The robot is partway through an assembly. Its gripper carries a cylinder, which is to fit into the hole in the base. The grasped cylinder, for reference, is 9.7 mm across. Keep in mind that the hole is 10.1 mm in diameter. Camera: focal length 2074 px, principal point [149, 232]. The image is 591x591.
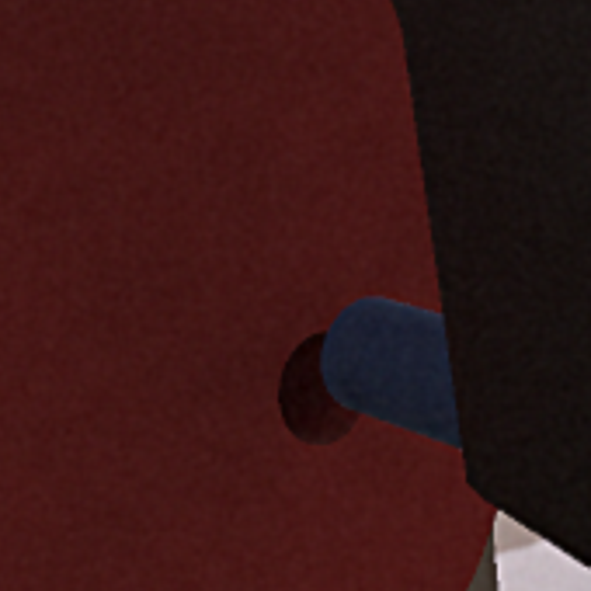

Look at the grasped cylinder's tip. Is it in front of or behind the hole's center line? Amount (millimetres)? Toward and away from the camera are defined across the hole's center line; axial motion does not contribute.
3 mm in front
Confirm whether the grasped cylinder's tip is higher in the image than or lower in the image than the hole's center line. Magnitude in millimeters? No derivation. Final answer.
4 mm higher
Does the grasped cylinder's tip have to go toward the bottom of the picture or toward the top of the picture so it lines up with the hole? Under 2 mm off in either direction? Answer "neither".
Down
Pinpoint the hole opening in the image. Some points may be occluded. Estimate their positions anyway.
[324, 388]
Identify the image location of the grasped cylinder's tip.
[361, 351]
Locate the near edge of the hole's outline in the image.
[280, 379]
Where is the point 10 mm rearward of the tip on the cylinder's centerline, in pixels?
[437, 376]
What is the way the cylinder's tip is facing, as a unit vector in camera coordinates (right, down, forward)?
[-0.52, -0.15, 0.84]
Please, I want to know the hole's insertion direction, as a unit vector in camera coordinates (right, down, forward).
[-0.57, -0.09, 0.82]
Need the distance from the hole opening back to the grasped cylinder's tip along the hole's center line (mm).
7
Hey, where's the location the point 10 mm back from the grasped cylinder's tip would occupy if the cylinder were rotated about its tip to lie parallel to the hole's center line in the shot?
[443, 368]
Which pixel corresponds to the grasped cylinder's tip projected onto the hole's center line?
[376, 400]
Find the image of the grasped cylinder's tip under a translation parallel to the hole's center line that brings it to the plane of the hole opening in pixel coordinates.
[309, 341]
